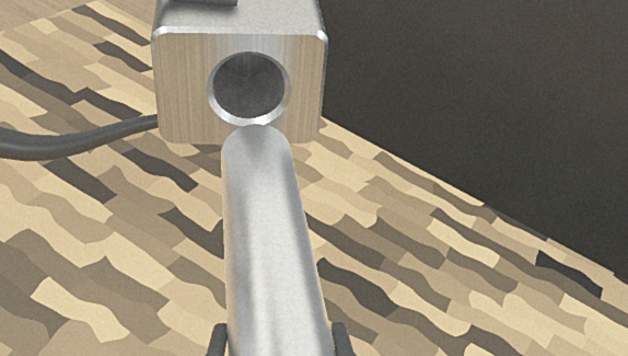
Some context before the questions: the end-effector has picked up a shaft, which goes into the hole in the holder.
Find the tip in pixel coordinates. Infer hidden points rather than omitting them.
(255, 153)

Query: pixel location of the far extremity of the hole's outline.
(251, 121)

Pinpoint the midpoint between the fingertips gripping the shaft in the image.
(279, 328)

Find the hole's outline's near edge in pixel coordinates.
(246, 57)

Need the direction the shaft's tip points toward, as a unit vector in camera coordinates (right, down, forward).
[-0.10, -0.60, 0.80]

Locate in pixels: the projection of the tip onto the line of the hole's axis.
(250, 111)

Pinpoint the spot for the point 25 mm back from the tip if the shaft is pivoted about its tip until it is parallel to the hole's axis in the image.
(259, 200)

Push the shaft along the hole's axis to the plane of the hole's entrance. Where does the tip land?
(254, 132)

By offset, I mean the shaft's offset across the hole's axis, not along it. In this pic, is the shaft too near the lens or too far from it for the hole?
Too far

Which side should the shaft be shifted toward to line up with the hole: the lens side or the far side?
the lens side

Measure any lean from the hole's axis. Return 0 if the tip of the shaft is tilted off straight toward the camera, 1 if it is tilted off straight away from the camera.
1

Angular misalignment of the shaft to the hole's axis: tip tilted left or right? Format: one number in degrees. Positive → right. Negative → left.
-1

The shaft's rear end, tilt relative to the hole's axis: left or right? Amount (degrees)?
1 deg right
